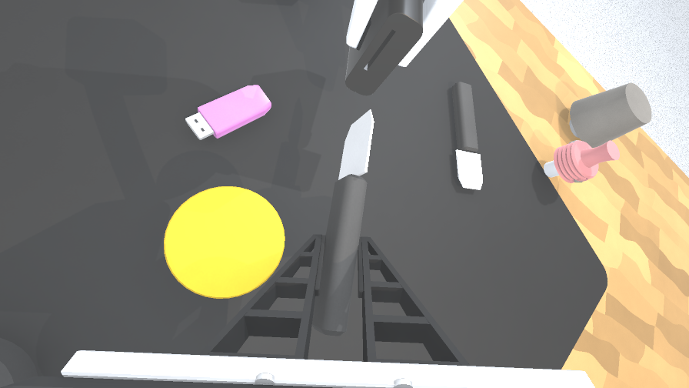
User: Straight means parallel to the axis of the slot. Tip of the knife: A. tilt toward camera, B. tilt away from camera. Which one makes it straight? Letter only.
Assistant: B
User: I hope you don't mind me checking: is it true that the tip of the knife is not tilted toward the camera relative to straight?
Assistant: No
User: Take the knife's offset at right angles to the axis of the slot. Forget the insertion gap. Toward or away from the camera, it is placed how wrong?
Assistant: Too far away from the camera
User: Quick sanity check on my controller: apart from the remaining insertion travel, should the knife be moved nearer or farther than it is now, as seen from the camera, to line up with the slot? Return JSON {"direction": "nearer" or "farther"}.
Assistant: {"direction": "nearer"}
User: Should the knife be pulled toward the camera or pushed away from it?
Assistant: pulled
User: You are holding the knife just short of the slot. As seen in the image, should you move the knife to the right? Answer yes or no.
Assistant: Yes
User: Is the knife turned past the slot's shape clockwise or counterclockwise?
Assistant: clockwise
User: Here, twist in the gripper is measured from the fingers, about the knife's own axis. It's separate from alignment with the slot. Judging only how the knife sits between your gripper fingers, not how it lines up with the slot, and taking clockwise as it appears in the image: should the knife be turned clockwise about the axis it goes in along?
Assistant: No
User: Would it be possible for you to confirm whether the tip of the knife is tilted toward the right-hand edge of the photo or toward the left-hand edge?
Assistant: It is tilted toward the right-hand edge.
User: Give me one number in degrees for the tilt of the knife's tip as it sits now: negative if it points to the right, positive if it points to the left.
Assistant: -3.2°
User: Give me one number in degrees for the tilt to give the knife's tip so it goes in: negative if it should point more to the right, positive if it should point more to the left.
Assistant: +3.2°
